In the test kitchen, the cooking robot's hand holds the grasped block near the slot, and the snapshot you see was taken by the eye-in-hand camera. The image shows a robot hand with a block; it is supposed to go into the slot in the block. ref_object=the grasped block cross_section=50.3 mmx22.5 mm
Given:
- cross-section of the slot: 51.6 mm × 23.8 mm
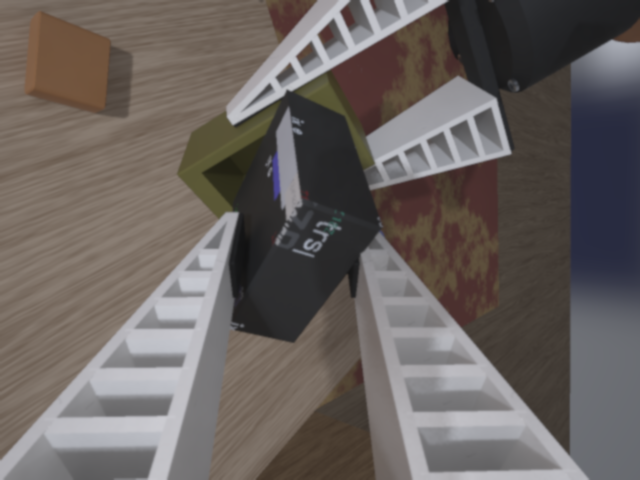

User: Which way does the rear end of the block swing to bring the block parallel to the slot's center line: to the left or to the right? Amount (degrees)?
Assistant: Left, 2°
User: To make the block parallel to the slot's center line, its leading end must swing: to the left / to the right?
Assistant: Right
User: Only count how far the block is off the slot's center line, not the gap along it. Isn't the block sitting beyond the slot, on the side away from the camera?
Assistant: No
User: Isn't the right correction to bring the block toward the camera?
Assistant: No
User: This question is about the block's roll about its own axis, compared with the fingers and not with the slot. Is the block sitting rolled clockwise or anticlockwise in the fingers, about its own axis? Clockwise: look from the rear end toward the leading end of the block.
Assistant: Clockwise
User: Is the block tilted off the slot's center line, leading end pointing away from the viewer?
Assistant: No
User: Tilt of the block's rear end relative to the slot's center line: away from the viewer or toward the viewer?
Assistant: Away
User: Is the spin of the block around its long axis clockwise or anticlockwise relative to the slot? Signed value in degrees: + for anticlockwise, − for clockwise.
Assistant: 32
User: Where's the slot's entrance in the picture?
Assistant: (274, 163)
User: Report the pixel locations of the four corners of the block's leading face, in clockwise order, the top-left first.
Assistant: (288, 91), (340, 115), (283, 215), (236, 199)
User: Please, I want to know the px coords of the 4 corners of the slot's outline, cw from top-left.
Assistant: (201, 172), (316, 103), (348, 154), (239, 215)
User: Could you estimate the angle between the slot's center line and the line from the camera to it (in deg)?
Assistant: 29°
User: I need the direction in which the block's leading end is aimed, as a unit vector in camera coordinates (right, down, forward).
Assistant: [-0.11, -0.66, 0.74]
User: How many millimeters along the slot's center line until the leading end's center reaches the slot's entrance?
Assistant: 3.3 mm
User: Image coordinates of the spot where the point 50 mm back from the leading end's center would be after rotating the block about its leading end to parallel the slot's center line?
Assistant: (288, 245)
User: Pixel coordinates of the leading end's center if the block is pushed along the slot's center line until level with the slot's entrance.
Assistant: (285, 155)
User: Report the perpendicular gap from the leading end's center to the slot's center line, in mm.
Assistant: 5.3 mm
